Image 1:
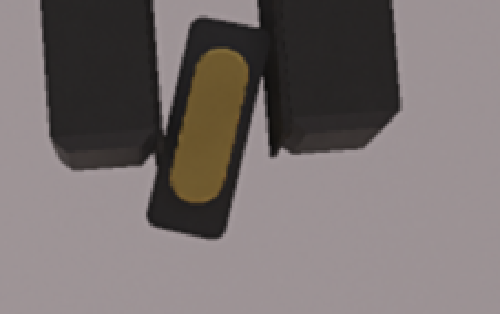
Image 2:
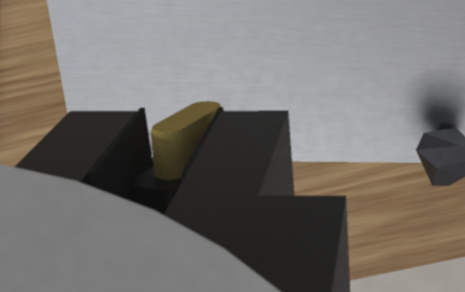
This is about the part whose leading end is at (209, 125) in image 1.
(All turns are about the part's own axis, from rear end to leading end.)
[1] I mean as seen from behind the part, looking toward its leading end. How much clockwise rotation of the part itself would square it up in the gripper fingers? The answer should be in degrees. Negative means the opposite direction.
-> +16.9

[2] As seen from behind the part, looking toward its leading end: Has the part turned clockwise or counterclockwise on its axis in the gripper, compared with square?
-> Counterclockwise
